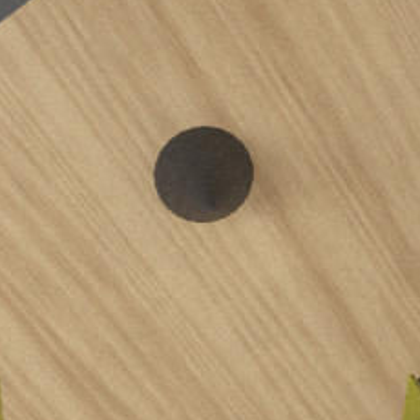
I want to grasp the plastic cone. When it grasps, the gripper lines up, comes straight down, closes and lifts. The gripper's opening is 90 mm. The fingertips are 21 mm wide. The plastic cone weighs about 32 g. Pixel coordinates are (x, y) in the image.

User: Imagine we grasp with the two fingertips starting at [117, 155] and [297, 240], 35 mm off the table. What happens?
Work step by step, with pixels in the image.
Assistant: Way in: clear.
The fingers overlap it by 20 mm from their tips.
Width at the pads: 17 mm
Once gripped, the pads press on it about 25° from head-on.
Weight: about 32 g
Center of mass: [205, 183], 0 mm horizontally from the middle of where it's gripped
The pads can hold that.
Answer: It's held firmly, and lifts cleanly.
